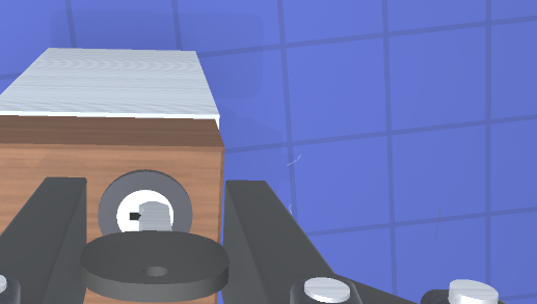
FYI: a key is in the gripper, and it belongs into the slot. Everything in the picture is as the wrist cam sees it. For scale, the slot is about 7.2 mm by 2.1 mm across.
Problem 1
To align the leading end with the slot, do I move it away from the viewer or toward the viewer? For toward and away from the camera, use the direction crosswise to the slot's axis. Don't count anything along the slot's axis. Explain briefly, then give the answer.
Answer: Leading end at (152, 205), slot at (145, 216)
Gap along the axis ≈ 3.5 mm
Pushed straight in, it lands at (152, 199)
Its miss has a component of 17.5 px toward the viewer
Scale that way ≈ 4.09 px/mm
Offset = 17.5 / 4.09 = 4.3 mm
=> Away
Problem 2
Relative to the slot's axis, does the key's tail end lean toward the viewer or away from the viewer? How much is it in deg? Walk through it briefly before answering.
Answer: Leading end at (152, 205)
30 mm back along its center line: (154, 254)
If it were straight, that would be at (151, 275)
The difference has a component of 20.2 px toward the viewer
At about 5.22 px/mm, that's 20.2 / 5.22 = 3.9 mm
Its tail end leans asin(3.9 / 30) = 7° that way, so its leading end points away from the viewer
=> 7 degrees toward
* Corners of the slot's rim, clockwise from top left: (129, 212), (161, 212), (161, 220), (129, 220)
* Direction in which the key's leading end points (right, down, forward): [-0.04, -0.09, 1.00]
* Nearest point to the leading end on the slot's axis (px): (145, 223)
